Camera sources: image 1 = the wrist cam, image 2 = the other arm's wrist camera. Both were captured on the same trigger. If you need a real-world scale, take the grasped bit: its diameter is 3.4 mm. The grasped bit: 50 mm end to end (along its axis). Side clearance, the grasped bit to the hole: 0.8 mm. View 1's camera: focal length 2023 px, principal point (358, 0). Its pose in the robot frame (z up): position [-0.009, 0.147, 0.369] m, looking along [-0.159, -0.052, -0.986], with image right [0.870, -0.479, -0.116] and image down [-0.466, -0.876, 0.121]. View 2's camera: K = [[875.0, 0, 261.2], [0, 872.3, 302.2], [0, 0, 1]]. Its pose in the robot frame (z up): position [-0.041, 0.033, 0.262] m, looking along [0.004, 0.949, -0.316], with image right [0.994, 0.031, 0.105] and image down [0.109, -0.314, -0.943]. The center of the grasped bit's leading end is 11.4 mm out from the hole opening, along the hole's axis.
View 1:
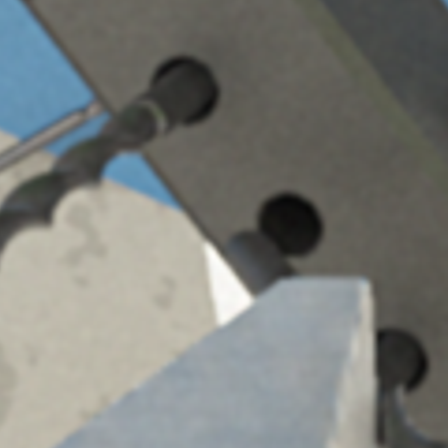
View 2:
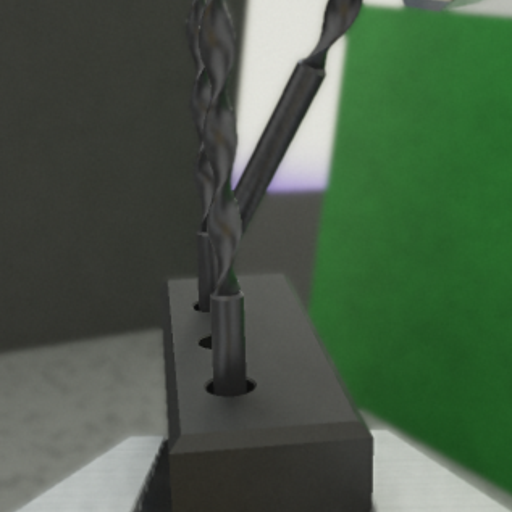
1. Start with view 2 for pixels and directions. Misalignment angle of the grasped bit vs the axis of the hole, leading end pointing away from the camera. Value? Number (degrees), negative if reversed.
17
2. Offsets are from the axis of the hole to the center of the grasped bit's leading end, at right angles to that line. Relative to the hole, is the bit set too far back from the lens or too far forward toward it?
Too far back from the lens, 1.5 mm.
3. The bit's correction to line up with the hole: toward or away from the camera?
Toward
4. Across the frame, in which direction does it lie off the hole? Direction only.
right
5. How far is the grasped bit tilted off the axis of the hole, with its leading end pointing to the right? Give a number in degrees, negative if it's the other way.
-25
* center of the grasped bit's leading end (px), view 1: (245, 251)
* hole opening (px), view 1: (289, 226)
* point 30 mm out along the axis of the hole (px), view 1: (161, 377)
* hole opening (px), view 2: (220, 340)
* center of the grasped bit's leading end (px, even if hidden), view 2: (224, 241)
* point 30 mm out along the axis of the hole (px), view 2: (209, 72)
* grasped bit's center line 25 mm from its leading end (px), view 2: (325, 41)
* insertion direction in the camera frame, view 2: [0.02, 0.95, 0.33]
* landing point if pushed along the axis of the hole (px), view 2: (228, 335)
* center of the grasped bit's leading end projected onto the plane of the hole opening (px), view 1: (288, 203)
